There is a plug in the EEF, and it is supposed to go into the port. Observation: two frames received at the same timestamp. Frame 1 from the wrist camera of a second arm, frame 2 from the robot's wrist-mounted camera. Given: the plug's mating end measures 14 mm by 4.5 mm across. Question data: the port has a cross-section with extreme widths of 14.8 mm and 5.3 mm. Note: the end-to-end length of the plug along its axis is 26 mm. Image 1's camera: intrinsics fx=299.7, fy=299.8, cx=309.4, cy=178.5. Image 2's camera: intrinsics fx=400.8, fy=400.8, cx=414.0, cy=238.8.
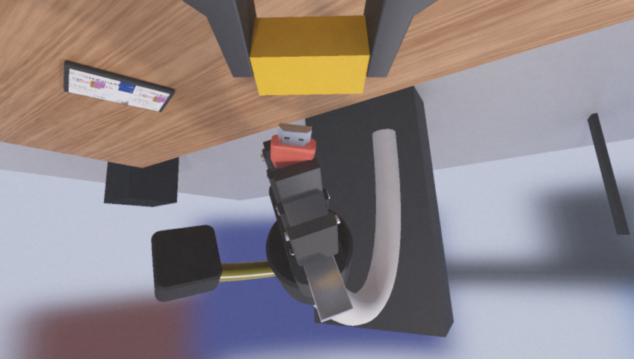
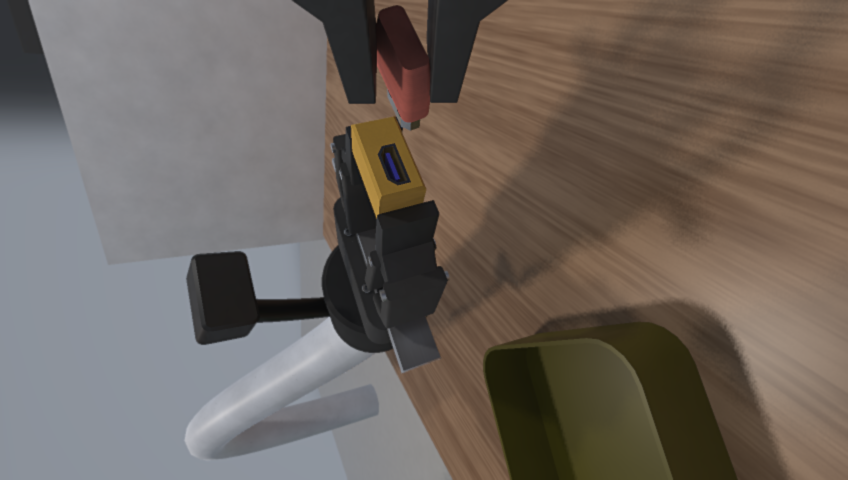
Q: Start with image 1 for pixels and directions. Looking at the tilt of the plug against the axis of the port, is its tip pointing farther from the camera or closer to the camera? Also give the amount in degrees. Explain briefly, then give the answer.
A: Tip at (295, 128)
20 mm back along its center line: (292, 157)
If it were straight, that would be at (298, 152)
The difference has a component of 3.9 px closer to the camera
At about 1.8 px/mm, that's 3.9 / 1.8 = 2.2 mm
Its tail end leans asin(2.2 / 20) = 6° that way, so its tip points farther from the camera
So: farther, 6°

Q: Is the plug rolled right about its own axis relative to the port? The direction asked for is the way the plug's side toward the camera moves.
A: no
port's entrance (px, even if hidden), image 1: (297, 77)
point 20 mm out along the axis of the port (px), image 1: (300, 115)
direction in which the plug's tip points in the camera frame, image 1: [0.11, -0.54, -0.83]
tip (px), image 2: (401, 109)
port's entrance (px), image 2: (392, 164)
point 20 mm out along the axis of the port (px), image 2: (396, 124)
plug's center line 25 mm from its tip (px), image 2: (403, 41)
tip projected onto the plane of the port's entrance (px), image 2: (395, 170)
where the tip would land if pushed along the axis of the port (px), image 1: (289, 77)
